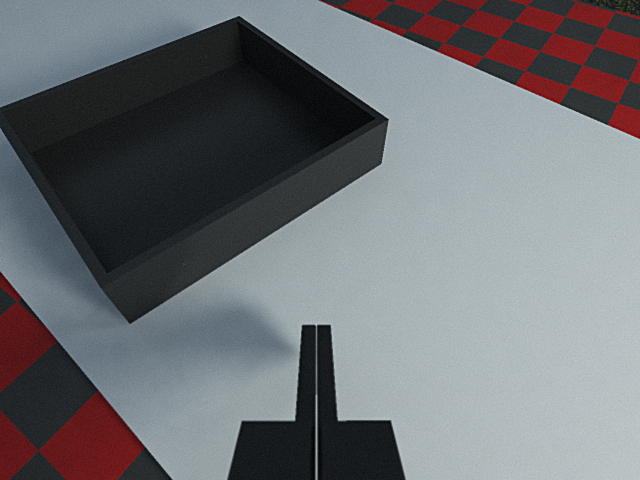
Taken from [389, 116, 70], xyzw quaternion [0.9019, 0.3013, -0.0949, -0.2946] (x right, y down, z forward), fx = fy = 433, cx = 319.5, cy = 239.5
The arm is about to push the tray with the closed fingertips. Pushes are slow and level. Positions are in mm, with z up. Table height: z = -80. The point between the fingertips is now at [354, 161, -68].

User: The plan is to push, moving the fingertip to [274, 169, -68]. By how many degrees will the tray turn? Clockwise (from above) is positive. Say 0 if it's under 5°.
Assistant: 13
